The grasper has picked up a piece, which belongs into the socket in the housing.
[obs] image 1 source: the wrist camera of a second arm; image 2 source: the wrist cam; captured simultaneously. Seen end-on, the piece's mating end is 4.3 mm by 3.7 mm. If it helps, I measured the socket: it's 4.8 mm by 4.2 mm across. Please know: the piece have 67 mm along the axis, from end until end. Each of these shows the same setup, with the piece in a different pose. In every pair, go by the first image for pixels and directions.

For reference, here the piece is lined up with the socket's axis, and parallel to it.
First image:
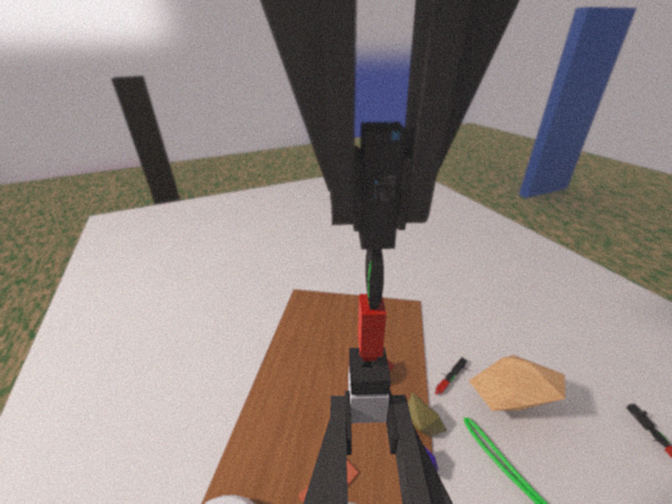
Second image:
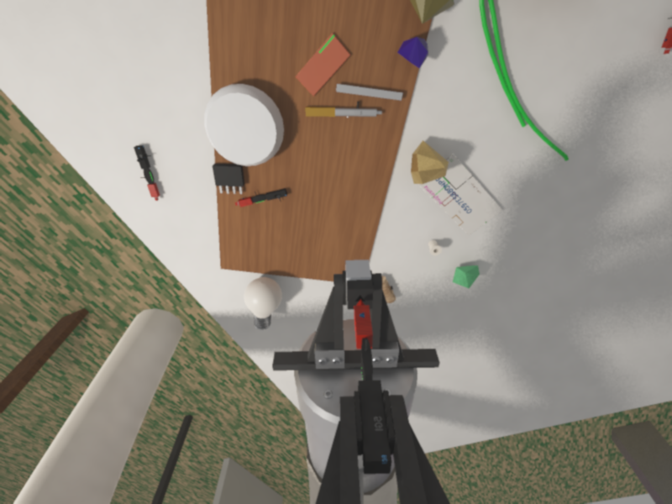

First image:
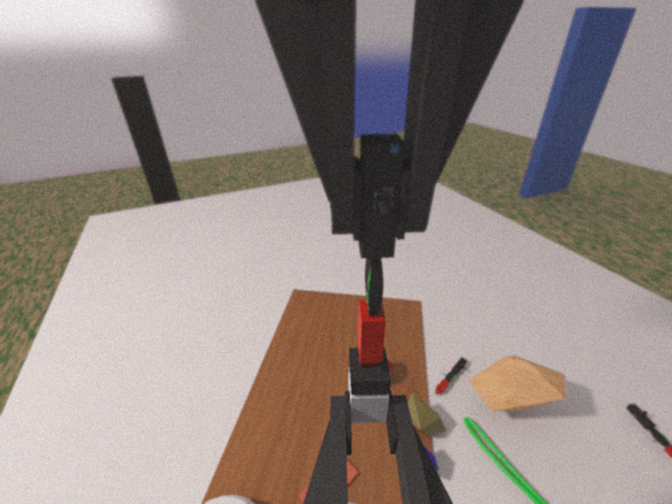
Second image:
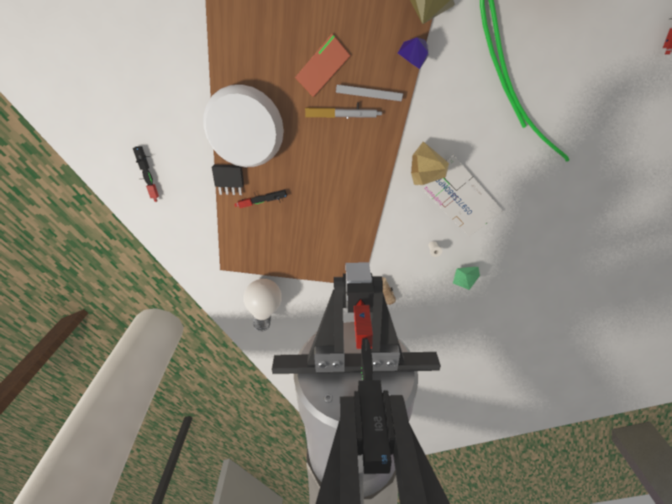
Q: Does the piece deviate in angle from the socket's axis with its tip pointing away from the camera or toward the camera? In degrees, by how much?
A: 0°
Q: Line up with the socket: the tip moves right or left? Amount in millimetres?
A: 0.0 mm

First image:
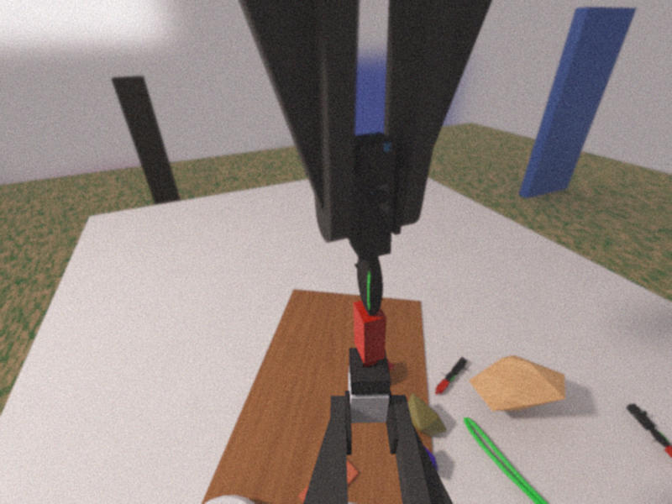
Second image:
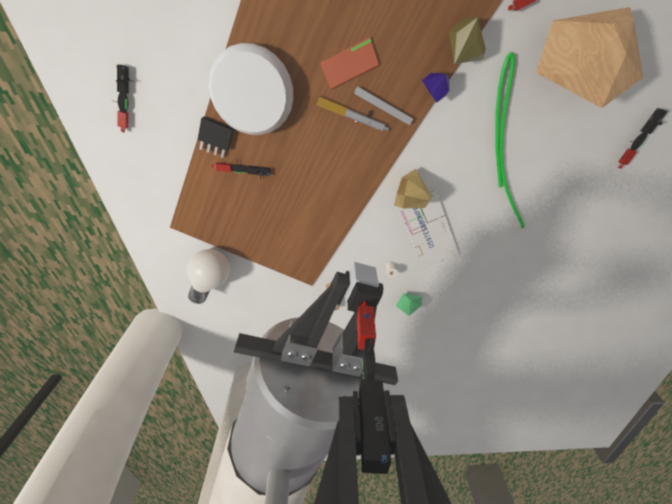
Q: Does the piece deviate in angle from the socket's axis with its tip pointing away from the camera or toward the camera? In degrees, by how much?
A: 0°
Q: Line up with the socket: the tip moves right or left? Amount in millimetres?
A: left, 0.1 mm

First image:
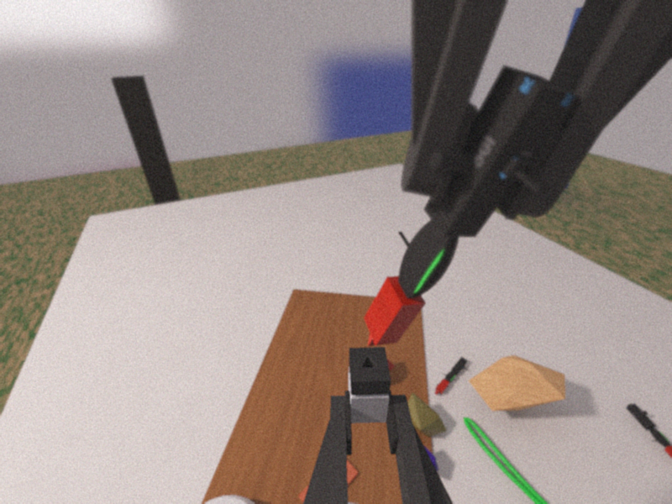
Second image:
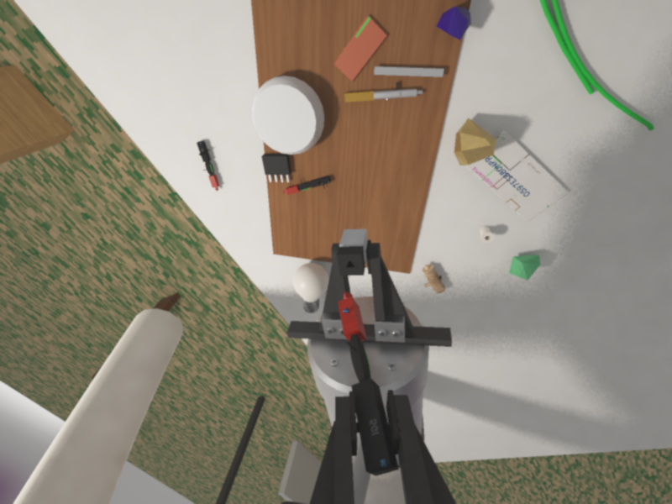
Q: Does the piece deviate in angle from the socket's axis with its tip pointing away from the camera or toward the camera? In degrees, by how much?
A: away, 7°
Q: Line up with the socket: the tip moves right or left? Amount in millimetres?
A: left, 0.7 mm

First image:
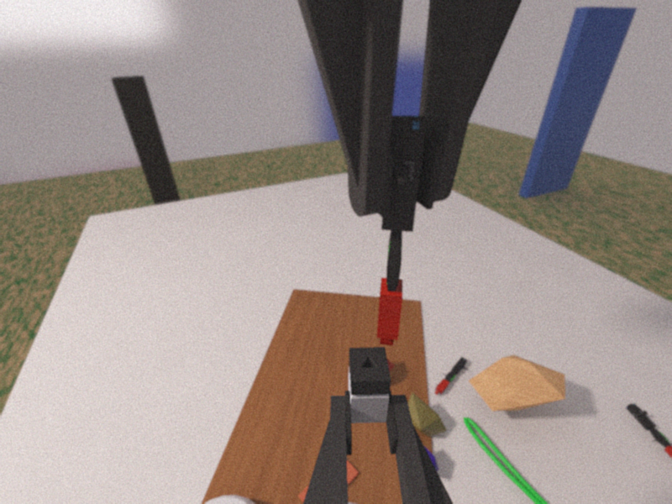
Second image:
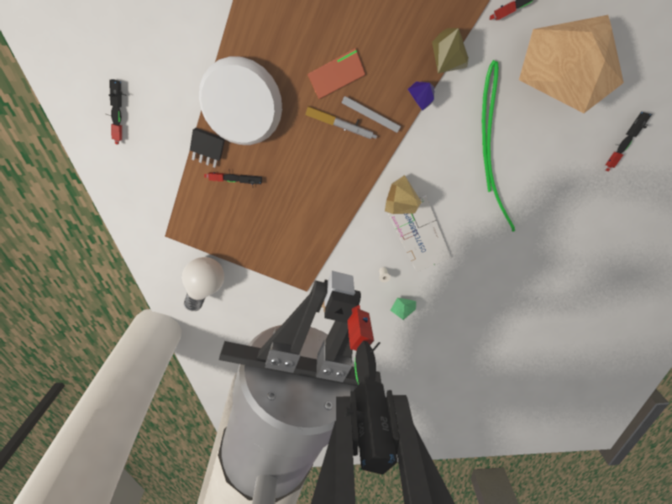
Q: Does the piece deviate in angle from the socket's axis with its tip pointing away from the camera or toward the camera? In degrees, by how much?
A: toward, 3°
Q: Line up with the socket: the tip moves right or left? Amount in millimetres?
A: left, 4.9 mm
